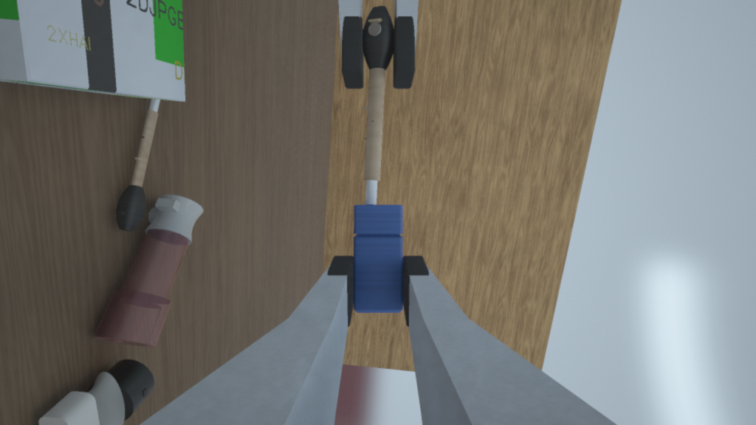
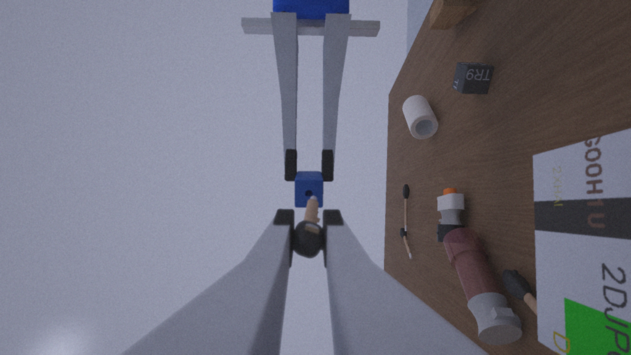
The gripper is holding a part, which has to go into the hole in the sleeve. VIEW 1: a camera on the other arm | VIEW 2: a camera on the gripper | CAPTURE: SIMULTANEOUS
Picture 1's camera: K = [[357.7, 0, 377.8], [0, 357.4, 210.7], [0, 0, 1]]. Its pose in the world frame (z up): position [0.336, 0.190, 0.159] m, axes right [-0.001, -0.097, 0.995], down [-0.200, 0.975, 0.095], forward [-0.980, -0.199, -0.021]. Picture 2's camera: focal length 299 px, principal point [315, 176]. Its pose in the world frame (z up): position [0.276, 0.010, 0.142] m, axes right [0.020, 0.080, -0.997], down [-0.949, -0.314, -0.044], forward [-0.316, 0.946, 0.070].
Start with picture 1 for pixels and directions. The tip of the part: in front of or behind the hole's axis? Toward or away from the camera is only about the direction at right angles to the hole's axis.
Behind
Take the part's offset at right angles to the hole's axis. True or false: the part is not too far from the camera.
False
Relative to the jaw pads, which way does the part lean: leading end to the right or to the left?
Left
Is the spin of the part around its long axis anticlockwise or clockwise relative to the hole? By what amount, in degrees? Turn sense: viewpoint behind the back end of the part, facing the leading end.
Can't tell exactly from this view: somewhere between 34 degrees clockwise and 0 degrees. I'd look again from closer, or from another side.
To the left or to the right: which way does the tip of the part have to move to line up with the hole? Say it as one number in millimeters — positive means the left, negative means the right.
-3
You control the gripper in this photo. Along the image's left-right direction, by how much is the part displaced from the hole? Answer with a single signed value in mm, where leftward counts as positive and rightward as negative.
+3 mm
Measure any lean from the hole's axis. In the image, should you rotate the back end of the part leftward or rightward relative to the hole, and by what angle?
Leftward, 3°
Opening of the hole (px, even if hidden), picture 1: [378, 205]
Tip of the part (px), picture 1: [370, 204]
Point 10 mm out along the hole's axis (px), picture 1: [378, 177]
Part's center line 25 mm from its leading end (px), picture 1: [374, 135]
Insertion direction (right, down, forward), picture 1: [0.00, 1.00, -0.04]
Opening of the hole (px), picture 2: [308, 193]
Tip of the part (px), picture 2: [313, 199]
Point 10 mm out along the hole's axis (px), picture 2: [308, 197]
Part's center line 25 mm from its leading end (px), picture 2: [311, 211]
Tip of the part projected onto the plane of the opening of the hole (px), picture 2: [313, 198]
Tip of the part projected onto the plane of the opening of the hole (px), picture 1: [370, 206]
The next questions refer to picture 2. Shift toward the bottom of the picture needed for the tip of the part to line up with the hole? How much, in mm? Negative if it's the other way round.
-3
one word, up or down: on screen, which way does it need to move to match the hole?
up
